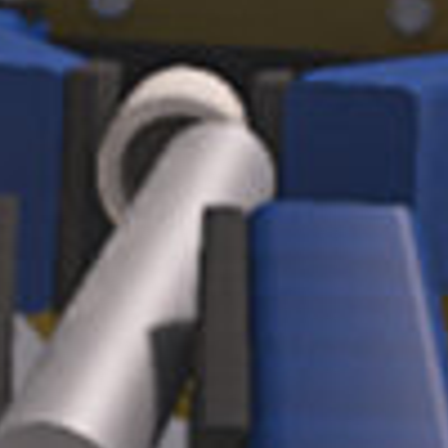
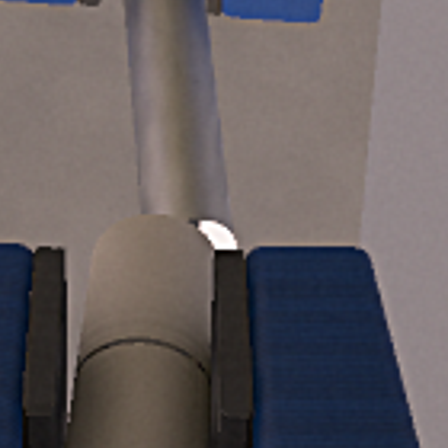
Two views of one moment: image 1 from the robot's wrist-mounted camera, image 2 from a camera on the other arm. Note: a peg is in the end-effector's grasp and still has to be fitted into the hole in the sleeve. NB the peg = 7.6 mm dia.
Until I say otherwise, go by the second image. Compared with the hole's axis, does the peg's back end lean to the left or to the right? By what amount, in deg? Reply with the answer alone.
9° left
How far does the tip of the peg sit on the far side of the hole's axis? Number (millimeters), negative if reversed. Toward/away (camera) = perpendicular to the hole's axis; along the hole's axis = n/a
-0.3
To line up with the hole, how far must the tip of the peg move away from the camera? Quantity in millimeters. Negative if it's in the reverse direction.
0.3
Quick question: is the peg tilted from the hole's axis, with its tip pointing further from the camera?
Yes
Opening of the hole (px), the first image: (176, 172)
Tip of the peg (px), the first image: (216, 178)
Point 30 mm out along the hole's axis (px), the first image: (171, 208)
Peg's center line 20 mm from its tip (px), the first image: (167, 270)
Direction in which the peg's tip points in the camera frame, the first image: [0.17, -0.14, 0.98]
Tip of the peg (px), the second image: (189, 248)
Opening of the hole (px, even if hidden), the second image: (156, 260)
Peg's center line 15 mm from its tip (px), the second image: (175, 111)
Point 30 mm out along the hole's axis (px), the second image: (177, 52)
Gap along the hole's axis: 1.6 mm
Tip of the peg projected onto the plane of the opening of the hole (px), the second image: (188, 261)
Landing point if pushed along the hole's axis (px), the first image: (216, 176)
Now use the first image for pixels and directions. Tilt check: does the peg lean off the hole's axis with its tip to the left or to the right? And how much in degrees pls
9° right
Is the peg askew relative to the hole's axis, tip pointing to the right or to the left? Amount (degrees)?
9° right
